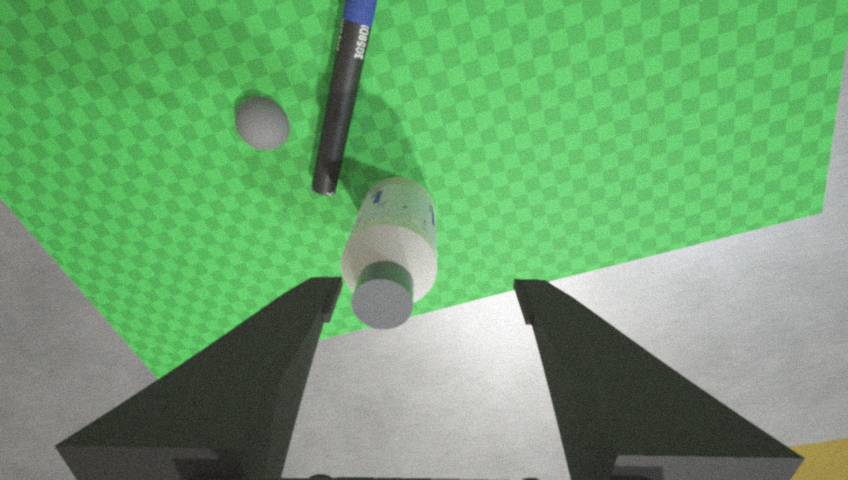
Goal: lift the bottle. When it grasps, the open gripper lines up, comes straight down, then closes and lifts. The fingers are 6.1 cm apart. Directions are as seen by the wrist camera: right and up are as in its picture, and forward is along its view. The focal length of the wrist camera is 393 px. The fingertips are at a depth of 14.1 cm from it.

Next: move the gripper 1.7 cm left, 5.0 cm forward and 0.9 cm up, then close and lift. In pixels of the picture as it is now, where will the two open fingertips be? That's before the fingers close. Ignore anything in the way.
[329, 251] and [454, 253]

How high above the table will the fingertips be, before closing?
8.4 cm

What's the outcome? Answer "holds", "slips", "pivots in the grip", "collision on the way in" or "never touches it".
slips

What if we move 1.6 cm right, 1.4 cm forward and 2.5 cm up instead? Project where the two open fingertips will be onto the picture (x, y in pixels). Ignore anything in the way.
[390, 214] and [545, 216]

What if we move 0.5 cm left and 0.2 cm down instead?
[329, 287] and [499, 289]

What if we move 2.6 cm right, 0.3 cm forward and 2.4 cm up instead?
[415, 214] and [582, 215]

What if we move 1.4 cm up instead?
[342, 242] and [513, 244]

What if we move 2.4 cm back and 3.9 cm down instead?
[326, 420] and [531, 423]

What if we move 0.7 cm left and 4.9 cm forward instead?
[348, 270] and [474, 271]

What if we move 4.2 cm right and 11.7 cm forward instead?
[443, 262] and [536, 263]

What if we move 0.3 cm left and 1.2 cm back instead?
[327, 284] and [514, 286]
